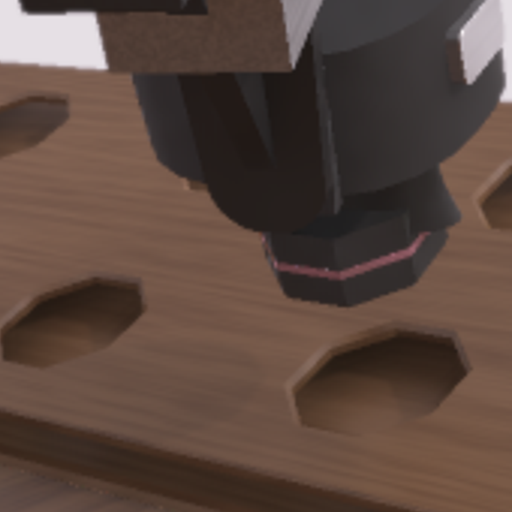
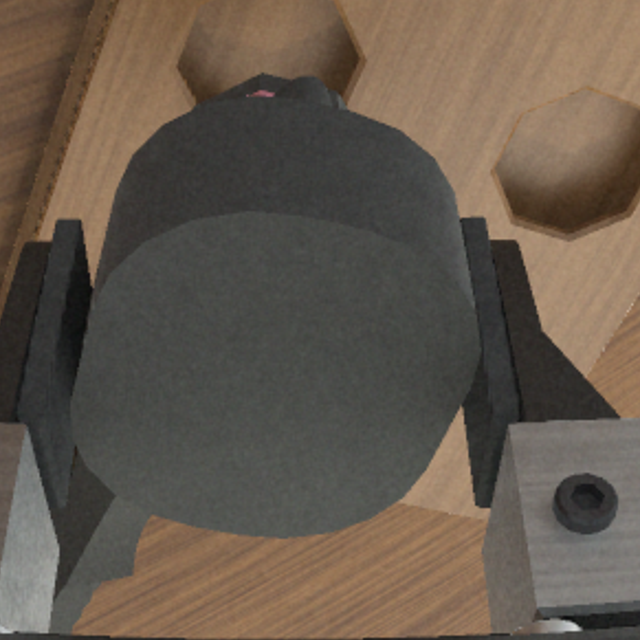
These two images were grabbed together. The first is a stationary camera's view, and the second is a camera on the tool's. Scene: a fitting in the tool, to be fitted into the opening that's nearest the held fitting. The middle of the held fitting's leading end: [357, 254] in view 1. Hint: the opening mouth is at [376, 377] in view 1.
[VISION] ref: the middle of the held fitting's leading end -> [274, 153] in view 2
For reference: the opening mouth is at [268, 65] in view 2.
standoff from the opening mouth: 17.7 mm
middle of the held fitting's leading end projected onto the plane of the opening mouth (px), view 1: [391, 376]
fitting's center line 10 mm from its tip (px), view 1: [341, 182]
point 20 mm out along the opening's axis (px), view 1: [337, 238]
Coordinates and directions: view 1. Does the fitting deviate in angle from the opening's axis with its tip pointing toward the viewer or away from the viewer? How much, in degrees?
away, 5°
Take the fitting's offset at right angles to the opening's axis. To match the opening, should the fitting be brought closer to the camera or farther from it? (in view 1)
Farther
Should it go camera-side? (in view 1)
No.
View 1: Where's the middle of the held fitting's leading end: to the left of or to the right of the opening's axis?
right
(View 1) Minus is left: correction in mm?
-1.7 mm
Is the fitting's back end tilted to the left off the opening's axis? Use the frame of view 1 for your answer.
no
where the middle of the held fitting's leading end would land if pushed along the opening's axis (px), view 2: [267, 79]
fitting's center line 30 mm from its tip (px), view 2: [270, 344]
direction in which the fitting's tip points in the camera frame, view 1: [0.26, 0.71, 0.66]
